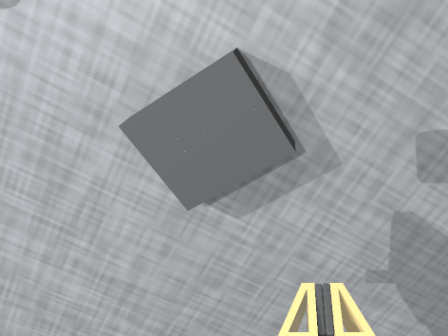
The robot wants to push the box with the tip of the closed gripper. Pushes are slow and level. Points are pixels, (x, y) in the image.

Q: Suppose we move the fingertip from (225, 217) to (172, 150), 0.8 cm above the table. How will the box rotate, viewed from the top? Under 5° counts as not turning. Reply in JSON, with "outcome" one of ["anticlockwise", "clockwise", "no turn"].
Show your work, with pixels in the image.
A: In the image, it goes mostly up.
The center of mass is at (210, 134).
The push's line passes left of the center of mass.
Pushing up, left of the center of mass, turns it clockwise.
Answer: {"outcome": "clockwise"}
